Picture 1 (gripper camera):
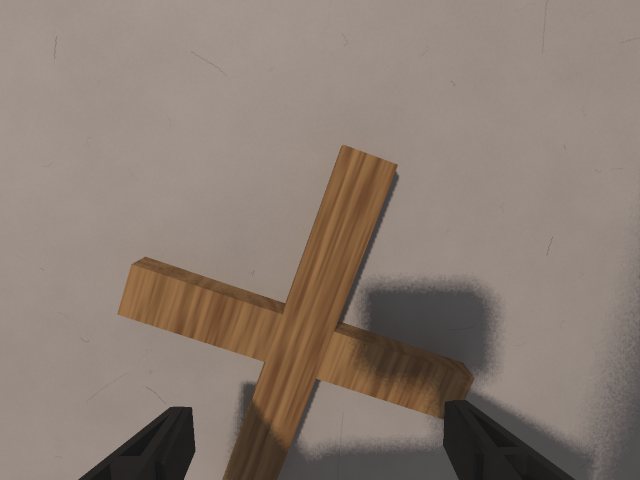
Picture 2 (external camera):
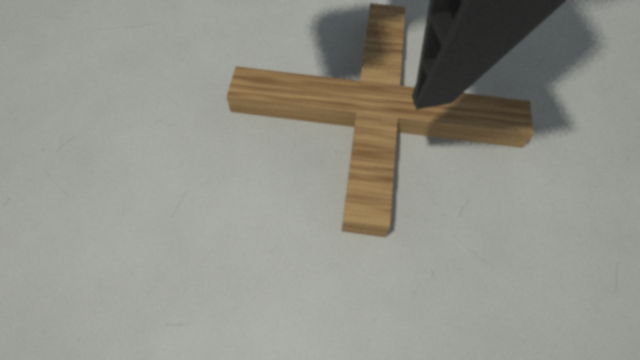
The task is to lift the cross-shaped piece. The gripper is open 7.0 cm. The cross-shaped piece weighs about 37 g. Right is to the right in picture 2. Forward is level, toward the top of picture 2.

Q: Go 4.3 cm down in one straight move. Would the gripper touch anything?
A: Yes.
